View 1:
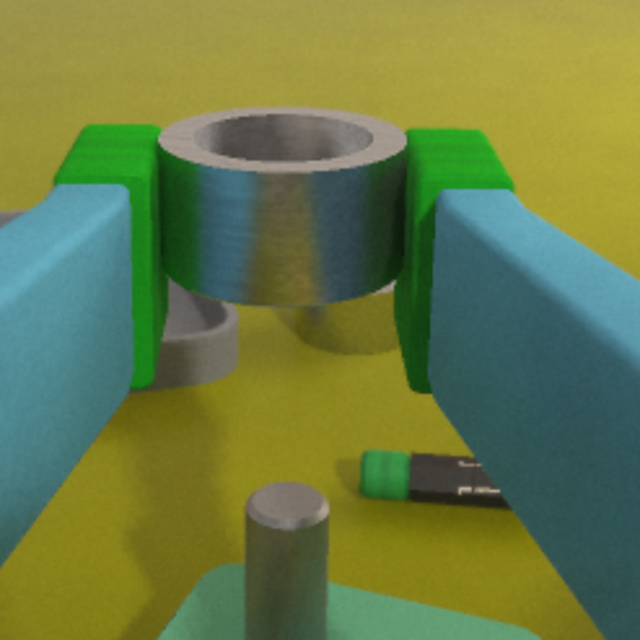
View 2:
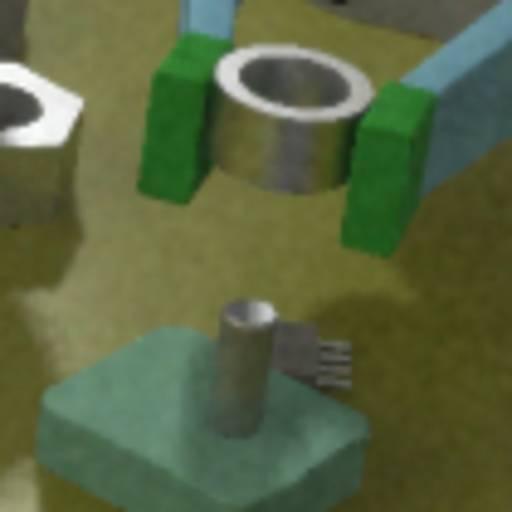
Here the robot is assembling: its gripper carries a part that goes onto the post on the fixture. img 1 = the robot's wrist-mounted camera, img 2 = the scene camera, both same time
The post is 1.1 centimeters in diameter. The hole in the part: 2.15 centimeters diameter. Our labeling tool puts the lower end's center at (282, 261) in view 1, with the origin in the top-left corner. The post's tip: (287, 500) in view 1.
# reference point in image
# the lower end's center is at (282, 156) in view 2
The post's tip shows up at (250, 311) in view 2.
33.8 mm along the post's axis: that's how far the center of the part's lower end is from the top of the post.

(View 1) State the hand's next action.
It's lined up and straight, so slide it straight on.
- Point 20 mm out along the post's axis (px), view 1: (289, 360)
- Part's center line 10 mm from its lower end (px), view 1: (282, 183)
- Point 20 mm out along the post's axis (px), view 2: (264, 221)
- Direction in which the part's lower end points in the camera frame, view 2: [-0.14, 0.83, 0.53]
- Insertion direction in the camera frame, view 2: [-0.13, 0.84, 0.53]
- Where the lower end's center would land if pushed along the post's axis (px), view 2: (257, 309)
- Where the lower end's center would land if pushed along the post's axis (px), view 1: (279, 505)
